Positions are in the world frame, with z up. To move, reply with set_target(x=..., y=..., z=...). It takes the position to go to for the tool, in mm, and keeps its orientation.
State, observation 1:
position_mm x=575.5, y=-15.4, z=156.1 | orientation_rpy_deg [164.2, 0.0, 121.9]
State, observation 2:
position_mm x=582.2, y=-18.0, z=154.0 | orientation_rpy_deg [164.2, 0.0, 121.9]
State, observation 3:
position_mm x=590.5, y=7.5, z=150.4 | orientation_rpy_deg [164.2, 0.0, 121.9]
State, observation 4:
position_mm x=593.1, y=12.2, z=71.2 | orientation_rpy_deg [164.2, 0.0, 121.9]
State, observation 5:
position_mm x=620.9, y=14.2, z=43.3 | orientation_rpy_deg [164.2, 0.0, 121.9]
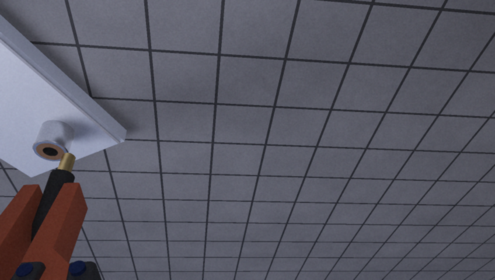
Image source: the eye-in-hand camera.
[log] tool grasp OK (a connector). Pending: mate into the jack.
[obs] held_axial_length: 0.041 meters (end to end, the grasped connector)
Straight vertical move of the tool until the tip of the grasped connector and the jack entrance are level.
set_target(x=620.9, y=14.2, z=42.1)
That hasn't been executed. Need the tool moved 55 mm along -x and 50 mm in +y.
set_target(x=565.9, y=64.2, z=43.3)
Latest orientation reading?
[164.2, 0.0, 121.9]
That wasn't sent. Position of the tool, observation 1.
x=575.5, y=-15.4, z=156.1
